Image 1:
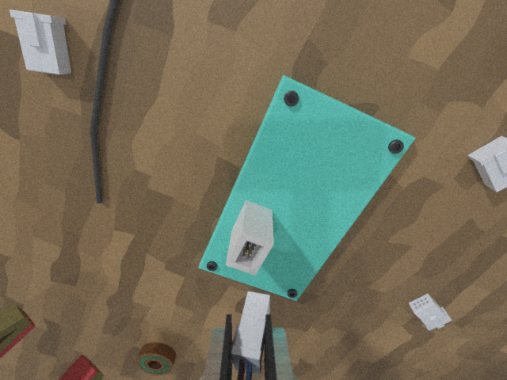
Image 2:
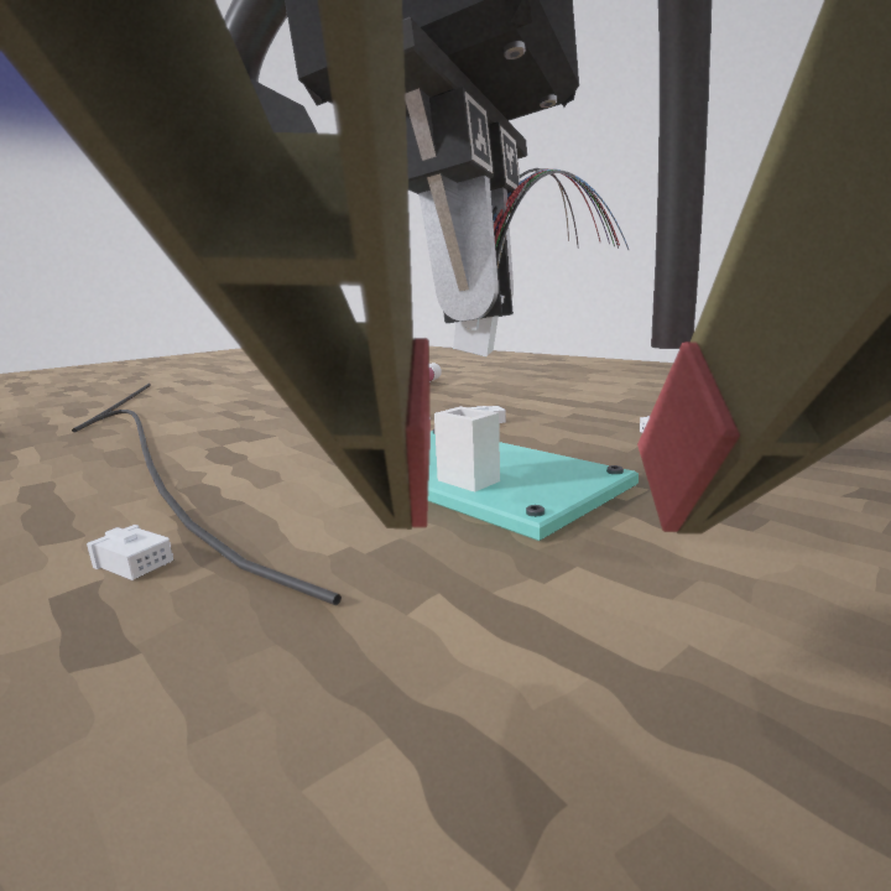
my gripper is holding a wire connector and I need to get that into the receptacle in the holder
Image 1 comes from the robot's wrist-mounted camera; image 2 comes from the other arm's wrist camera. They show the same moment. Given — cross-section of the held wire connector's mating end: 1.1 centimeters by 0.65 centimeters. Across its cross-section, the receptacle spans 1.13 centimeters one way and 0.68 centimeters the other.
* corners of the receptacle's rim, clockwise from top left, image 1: (246, 240), (263, 246), (251, 268), (234, 262)
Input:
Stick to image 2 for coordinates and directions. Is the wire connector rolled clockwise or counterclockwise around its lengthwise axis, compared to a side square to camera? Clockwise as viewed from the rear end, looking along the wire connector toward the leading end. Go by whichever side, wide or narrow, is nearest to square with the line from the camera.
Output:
clockwise
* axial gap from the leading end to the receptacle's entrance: 1.91 cm
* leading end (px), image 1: (259, 301)
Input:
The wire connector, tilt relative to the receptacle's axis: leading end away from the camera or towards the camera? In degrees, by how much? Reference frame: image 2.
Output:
away, 14 degrees
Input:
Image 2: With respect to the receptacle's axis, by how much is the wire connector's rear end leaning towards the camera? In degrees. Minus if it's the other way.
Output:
14
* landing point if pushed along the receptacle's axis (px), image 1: (260, 258)
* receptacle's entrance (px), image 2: (466, 413)
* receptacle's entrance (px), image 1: (249, 254)
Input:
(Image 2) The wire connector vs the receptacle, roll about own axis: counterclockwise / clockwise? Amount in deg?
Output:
counterclockwise, 23 degrees
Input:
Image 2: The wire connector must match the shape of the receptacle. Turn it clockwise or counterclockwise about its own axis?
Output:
clockwise
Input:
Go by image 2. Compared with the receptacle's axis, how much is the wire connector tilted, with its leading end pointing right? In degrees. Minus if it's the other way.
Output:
-9
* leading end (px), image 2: (473, 350)
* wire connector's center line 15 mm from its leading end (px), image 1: (248, 355)
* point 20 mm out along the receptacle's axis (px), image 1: (245, 300)
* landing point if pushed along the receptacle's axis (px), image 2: (475, 410)
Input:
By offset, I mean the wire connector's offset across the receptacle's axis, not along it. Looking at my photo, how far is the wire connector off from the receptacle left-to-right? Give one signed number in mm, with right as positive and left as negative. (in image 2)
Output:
+2.9 mm
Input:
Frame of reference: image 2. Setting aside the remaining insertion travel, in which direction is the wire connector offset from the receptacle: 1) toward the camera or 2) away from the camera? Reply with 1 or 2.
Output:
2
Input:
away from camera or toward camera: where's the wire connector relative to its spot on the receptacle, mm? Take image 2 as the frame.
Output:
away from camera, 3.3 mm
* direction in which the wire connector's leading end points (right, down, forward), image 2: [-0.10, 0.86, 0.51]
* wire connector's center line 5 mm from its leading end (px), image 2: (475, 334)
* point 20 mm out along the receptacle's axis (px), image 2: (463, 348)
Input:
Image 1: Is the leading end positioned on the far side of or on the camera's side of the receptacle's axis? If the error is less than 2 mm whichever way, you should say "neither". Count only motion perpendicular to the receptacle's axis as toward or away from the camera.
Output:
neither
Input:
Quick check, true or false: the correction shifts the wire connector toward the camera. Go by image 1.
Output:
True
